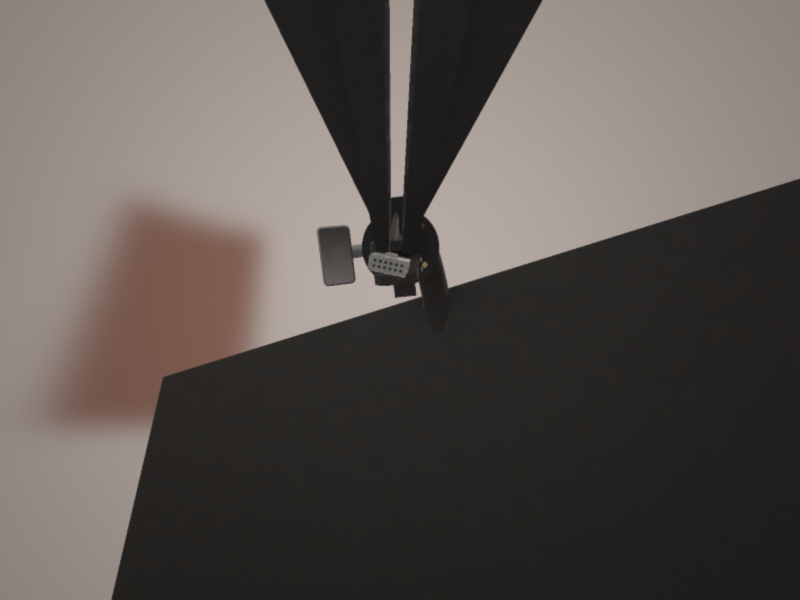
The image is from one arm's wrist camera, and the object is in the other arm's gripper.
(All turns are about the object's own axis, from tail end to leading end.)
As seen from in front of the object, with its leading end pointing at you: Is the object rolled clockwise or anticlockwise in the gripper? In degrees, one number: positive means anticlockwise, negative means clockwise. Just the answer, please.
-19
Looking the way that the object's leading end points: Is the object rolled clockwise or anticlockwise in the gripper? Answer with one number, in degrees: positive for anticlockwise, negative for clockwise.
19
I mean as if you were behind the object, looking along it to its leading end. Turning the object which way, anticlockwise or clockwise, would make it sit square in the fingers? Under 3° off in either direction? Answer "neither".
clockwise
